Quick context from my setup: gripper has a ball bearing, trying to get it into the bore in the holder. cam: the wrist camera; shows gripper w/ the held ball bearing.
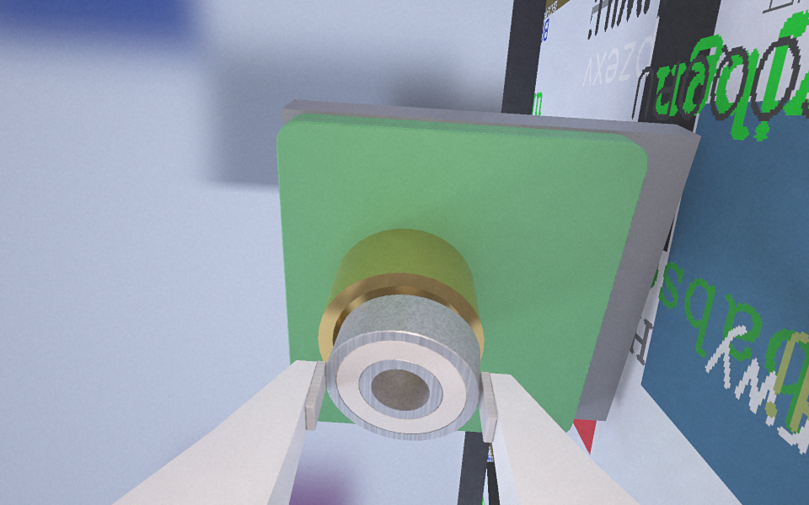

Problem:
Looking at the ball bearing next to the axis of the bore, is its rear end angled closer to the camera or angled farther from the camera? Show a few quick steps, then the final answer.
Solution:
Leading end at (408, 351)
10 mm back along its center line: (403, 377)
If it were straight, that would be at (407, 374)
The difference has a component of 2.8 px farther from the camera
At about 2.81 px/mm, that's 2.8 / 2.81 = 1.0 mm
Its rear end leans asin(1.0 / 10) = 6° that way, so its leading end points closer to the camera
Final answer: farther
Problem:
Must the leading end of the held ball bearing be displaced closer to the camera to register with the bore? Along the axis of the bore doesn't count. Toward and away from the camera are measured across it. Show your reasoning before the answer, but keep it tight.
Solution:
Leading end at (408, 351), bore at (400, 344)
Gap along the axis ≈ 7.6 mm
Pushed straight in, it lands at (408, 336)
Its miss has a component of 9.0 px closer to the camera
Scale that way ≈ 2.61 px/mm
Offset = 9.0 / 2.61 = 3.4 mm
Final answer: no
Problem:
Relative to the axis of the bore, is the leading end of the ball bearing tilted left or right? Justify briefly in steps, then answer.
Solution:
Leading end at (408, 351)
10 mm back along its center line: (403, 377)
If it were straight, that would be at (407, 374)
The difference has a component of 4.1 px left
At about 3.62 px/mm, that's 4.1 / 3.62 = 1.1 mm
Its rear end leans asin(1.1 / 10) = 6° that way, so its leading end points right
Final answer: right
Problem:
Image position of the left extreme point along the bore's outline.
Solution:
(332, 341)
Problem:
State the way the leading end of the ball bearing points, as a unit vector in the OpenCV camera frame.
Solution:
[0.15, -0.53, 0.83]
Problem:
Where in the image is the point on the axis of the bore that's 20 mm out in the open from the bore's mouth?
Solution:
(397, 390)
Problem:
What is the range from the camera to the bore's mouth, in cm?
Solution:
15.5 cm
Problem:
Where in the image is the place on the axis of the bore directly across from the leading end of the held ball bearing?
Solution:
(399, 360)
